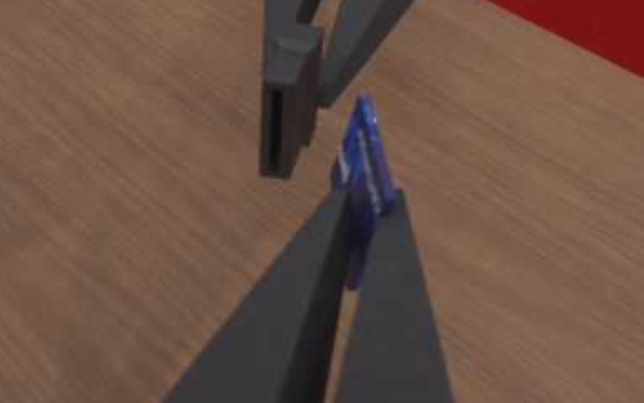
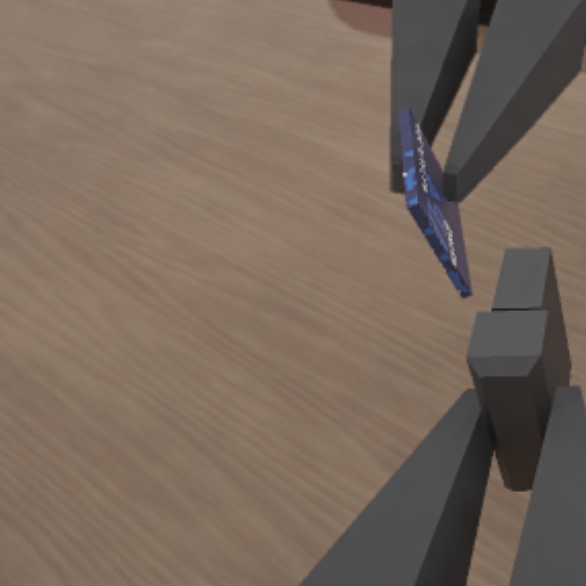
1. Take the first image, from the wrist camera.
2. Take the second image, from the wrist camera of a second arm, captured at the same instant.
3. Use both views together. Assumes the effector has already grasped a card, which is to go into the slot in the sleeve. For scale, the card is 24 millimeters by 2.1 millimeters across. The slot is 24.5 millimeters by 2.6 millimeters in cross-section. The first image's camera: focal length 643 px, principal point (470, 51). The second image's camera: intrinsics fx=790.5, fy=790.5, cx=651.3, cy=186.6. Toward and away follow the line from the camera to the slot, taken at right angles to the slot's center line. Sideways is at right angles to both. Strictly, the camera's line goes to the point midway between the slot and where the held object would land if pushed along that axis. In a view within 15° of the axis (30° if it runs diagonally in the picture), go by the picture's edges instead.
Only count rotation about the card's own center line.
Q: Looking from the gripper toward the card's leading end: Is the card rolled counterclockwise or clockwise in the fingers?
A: clockwise
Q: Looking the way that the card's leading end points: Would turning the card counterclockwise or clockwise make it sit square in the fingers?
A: counterclockwise
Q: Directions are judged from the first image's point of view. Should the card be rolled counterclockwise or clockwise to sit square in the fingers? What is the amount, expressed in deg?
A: 26° counterclockwise
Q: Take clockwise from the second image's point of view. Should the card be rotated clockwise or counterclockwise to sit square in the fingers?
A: clockwise
